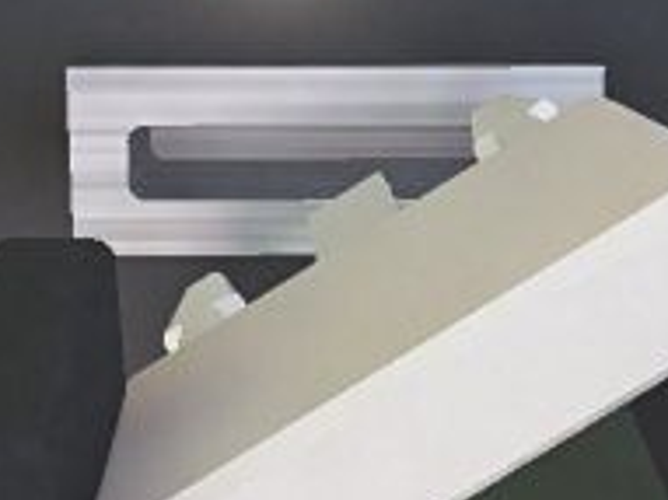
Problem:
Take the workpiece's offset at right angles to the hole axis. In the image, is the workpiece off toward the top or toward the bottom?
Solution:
Bottom
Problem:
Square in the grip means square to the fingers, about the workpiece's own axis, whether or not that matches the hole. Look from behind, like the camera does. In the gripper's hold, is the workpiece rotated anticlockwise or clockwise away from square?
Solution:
It's rotated anticlockwise by 32 degrees.
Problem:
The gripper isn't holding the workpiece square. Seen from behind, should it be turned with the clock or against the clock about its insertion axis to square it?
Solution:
It should be turned with the clock.
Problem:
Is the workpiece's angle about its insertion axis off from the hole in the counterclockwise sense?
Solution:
Yes.
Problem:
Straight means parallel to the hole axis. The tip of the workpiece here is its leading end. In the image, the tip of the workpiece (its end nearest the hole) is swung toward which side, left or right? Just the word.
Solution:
left
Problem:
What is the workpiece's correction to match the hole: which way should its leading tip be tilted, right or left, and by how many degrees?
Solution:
Right, 2 degrees
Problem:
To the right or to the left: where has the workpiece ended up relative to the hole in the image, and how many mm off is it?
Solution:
To the right, 1.6 mm
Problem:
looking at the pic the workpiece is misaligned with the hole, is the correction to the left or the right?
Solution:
to the left
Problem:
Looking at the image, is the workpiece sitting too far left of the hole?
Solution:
No
